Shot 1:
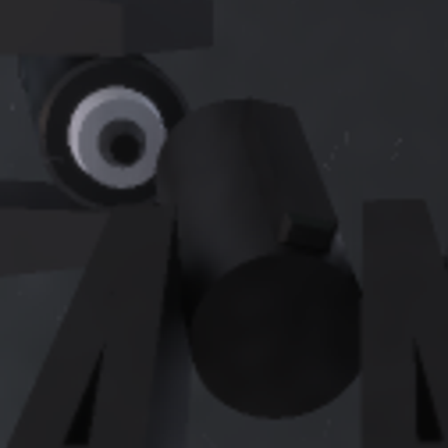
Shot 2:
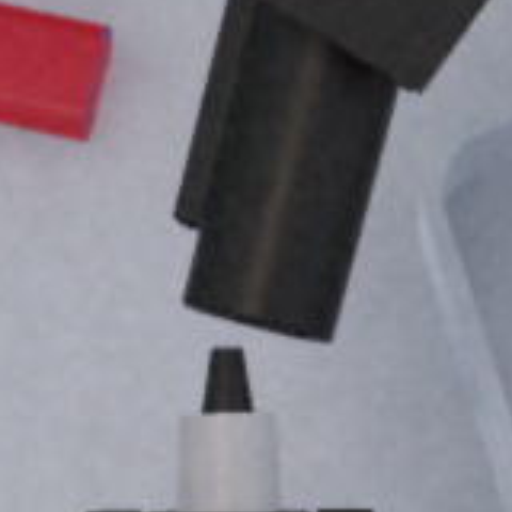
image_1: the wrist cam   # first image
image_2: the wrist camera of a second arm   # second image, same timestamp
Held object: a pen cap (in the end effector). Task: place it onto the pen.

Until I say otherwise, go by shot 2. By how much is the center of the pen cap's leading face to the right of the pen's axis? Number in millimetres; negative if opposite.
2.4

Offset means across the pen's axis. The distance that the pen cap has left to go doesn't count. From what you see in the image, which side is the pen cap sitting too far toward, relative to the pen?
The right

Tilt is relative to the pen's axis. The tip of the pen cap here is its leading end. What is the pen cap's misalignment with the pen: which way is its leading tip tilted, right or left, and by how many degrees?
Left, 15 degrees

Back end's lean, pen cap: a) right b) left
a

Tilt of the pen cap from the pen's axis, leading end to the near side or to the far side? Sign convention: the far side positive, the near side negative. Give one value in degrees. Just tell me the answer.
1

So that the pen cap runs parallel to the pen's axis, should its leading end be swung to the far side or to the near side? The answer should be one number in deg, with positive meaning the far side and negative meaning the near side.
-1

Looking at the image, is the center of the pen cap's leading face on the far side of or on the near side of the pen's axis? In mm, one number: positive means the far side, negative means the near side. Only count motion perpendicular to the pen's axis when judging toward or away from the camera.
8.5

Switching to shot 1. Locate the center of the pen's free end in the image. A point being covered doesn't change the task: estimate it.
[125, 148]

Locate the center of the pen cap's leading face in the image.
[232, 172]

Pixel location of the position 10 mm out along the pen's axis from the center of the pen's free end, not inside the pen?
[133, 161]

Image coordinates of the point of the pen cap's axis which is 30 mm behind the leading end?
[277, 327]

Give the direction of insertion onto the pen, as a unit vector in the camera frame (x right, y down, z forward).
[-0.11, -0.24, 0.96]

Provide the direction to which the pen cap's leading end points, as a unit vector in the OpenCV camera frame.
[-0.11, -0.49, 0.87]

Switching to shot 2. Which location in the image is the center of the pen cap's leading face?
[256, 325]

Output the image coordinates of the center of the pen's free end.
[227, 348]

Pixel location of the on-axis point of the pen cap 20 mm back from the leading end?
[319, 80]

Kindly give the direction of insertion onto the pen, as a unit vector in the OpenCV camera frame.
[0.01, 0.99, 0.13]

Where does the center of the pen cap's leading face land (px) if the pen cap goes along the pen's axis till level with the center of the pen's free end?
[256, 352]

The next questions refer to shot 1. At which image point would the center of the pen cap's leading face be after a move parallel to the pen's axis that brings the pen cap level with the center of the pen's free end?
[229, 169]
